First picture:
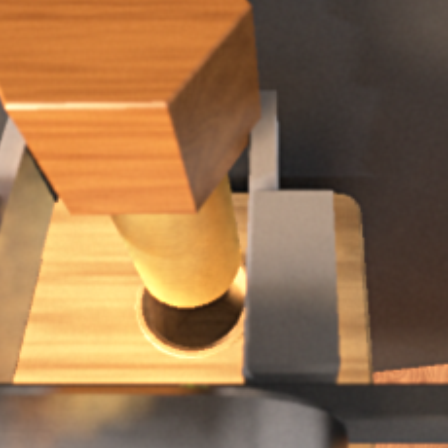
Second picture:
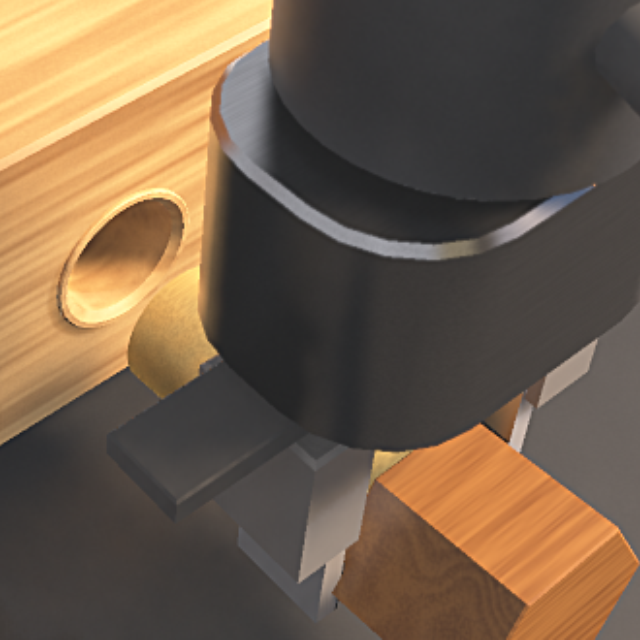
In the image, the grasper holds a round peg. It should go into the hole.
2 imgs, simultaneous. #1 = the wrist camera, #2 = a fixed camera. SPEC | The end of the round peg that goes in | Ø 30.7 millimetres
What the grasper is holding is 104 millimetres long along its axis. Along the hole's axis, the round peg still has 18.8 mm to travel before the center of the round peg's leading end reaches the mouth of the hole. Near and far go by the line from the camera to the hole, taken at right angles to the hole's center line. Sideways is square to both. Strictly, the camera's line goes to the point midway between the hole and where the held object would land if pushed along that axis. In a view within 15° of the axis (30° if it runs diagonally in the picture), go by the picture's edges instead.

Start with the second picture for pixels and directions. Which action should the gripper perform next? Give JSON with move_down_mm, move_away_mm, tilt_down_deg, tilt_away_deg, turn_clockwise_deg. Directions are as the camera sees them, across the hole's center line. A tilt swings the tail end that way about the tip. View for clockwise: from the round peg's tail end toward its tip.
{"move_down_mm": -2.4, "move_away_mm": -3.9, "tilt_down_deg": 2, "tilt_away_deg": 2, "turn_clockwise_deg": 0}
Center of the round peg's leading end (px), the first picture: (190, 258)
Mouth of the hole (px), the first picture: (196, 297)
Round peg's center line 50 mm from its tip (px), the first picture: (161, 170)
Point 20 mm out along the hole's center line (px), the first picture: (188, 270)
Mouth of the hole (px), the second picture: (126, 261)
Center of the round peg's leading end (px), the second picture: (178, 323)
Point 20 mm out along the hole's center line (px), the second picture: (183, 312)
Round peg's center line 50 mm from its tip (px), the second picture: (342, 458)
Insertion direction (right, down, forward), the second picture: [-0.59, -0.52, 0.62]
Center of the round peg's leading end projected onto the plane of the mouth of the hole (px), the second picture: (125, 274)
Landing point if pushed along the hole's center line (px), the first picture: (197, 284)
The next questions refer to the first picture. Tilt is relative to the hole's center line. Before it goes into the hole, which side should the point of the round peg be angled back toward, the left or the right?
It should be angled back toward the left.
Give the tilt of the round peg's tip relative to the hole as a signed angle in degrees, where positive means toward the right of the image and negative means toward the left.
+2°
